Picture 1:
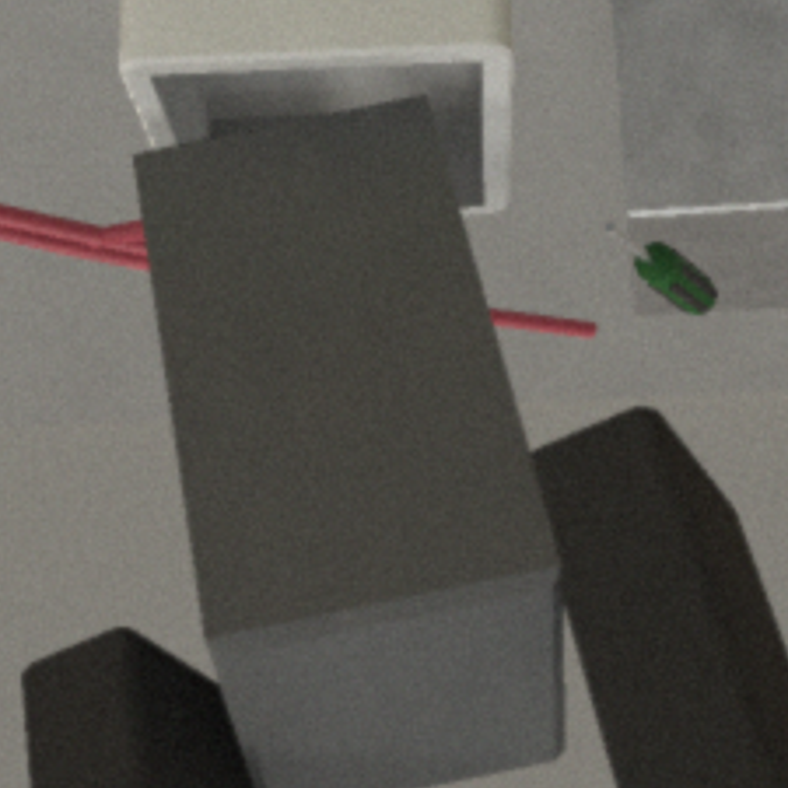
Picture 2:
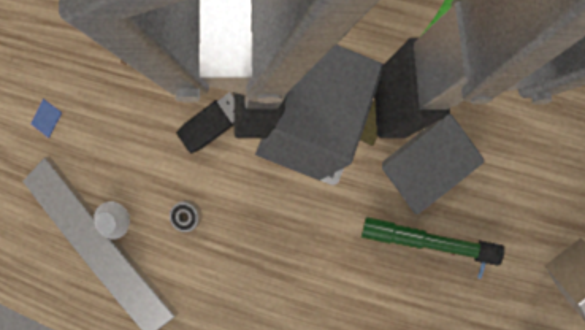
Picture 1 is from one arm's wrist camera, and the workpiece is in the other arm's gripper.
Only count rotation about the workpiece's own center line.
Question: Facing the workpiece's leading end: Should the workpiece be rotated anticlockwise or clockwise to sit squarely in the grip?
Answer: Clockwise
